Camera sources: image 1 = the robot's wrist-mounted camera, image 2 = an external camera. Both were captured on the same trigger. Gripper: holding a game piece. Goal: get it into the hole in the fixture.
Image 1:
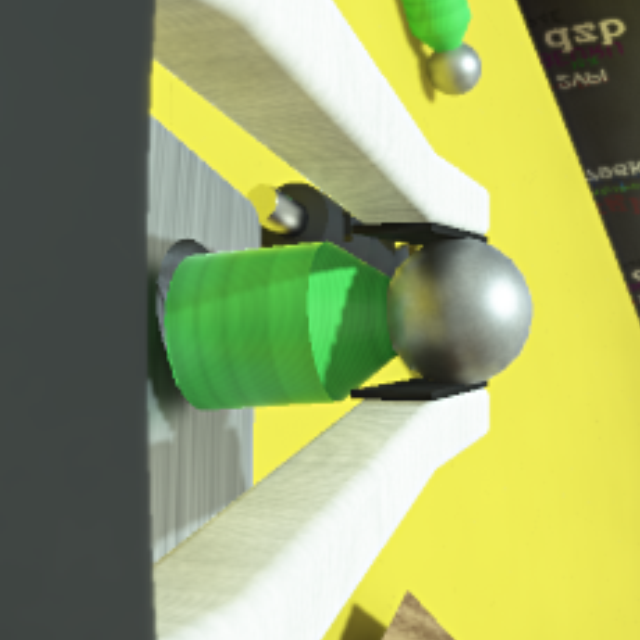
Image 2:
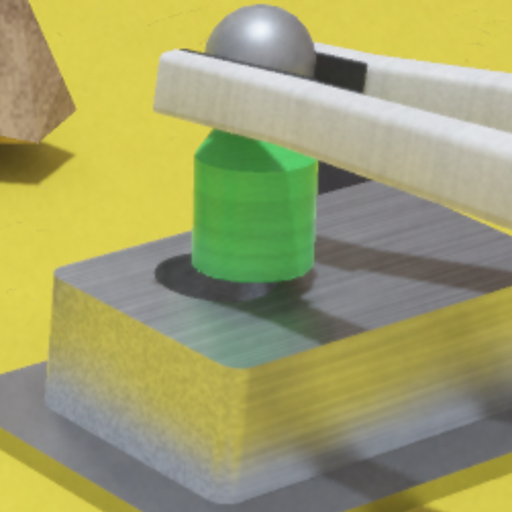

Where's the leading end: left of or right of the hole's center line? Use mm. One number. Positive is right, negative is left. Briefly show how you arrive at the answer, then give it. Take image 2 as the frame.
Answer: Leading end at (252, 264), hole at (215, 276)
Gap along the axis ≈ 2.9 mm
Pushed straight in, it lands at (250, 278)
Its miss has a component of 35.3 px right
Scale that way ≈ 5.34 px/mm
Offset = 35.3 / 5.34 = 6.6 mm
Answer: 6.6

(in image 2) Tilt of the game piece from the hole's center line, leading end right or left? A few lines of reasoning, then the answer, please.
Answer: Leading end at (252, 264)
30 mm back along its center line: (257, 109)
If it were straight, that would be at (267, 114)
The difference has a component of 9.9 px left
At about 5.48 px/mm, that's 9.9 / 5.48 = 1.8 mm
Its back end leans asin(1.8 / 30) = 3° that way, so its leading end points right
Answer: Right

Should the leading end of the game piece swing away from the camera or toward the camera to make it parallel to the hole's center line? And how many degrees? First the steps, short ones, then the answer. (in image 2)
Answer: Leading end at (252, 264)
30 mm back along its center line: (257, 109)
If it were straight, that would be at (267, 114)
The difference has a component of 5.0 px away from the camera
At about 1.89 px/mm, that's 5.0 / 1.89 = 2.6 mm
Its back end leans asin(2.6 / 30) = 5° that way, so its leading end points toward the camera
Answer: Away, 5°
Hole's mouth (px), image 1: (196, 313)
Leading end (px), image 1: (197, 333)
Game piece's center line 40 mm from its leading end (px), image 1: (463, 311)
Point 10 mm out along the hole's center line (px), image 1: (254, 304)
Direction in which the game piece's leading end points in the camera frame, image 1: [-0.98, 0.08, 0.16]
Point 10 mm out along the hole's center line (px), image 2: (220, 227)
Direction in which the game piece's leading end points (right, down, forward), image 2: [0.02, 0.92, 0.39]
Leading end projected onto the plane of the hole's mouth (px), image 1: (180, 335)

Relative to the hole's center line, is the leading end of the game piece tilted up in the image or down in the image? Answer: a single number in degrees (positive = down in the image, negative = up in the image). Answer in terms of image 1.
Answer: -3

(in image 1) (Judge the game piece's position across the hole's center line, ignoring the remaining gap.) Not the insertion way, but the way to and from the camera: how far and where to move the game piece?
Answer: 5.9 mm farther from the camera

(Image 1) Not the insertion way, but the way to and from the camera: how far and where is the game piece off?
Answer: 5.9 mm too close to the camera

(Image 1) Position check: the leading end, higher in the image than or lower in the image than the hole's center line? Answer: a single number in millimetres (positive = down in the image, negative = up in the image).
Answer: 2.9

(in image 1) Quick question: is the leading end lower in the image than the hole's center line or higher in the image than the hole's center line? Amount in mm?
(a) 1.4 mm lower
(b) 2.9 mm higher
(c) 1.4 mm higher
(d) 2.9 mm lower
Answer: d
